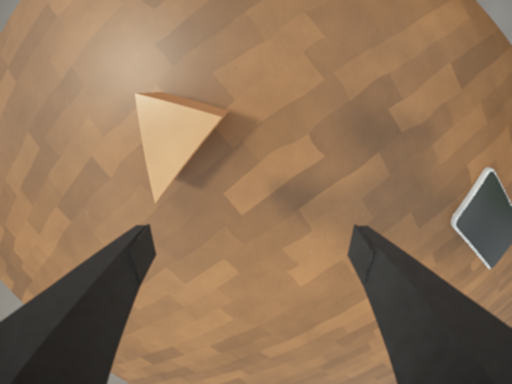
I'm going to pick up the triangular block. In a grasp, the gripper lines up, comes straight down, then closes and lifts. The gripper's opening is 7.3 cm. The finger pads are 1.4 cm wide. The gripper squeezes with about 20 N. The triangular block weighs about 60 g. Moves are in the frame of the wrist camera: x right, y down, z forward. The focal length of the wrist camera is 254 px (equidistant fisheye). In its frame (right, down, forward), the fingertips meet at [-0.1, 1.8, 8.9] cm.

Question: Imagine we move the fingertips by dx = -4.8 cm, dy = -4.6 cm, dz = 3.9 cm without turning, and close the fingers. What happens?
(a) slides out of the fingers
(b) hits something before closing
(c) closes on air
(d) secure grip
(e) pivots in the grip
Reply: c

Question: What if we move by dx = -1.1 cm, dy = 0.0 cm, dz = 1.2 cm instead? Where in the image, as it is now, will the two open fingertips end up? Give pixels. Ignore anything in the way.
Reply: [141, 233] and [315, 236]

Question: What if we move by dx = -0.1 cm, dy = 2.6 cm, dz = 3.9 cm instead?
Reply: [183, 274] and [320, 274]

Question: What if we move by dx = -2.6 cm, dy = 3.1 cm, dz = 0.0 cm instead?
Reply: [106, 305] and [280, 318]

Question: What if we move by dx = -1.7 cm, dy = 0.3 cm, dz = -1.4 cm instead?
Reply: [94, 251] and [314, 258]

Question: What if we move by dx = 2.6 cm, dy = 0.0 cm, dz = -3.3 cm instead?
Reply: [202, 270] and [463, 253]

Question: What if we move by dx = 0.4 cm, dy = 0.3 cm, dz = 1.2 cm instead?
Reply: [173, 242] and [347, 241]

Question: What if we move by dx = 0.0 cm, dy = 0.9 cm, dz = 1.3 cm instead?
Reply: [166, 254] and [338, 255]

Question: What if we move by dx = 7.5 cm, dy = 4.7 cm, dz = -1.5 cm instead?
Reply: [356, 366] and [484, 326]
